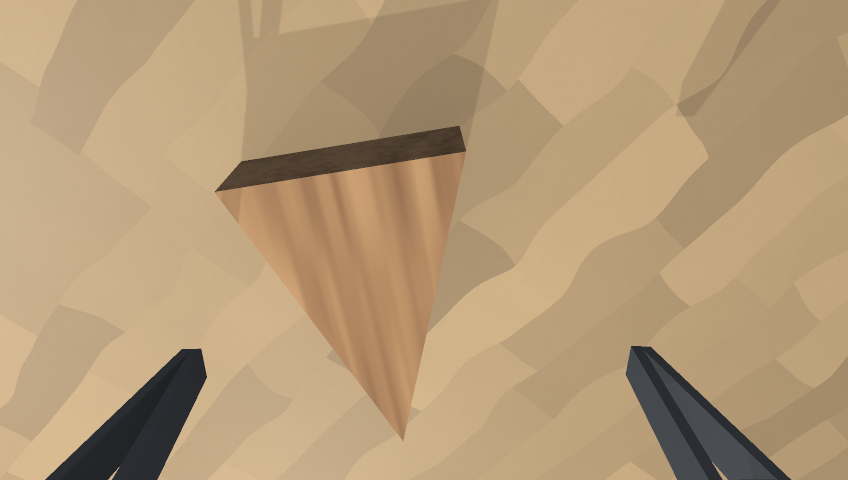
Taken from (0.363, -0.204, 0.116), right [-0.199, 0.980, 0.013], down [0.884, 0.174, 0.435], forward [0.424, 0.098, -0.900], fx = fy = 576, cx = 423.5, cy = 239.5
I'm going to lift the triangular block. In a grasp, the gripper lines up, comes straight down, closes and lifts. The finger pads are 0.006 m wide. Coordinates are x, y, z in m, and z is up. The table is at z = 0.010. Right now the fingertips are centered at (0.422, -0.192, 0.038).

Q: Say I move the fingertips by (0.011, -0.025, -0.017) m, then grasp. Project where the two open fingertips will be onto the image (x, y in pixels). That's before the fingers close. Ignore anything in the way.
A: (102, 331) and (461, 329)

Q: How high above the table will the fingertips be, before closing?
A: 0.011 m

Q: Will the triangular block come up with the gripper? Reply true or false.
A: true

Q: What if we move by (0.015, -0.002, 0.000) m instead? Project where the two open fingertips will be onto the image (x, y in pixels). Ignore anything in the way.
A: (191, 427) and (590, 424)
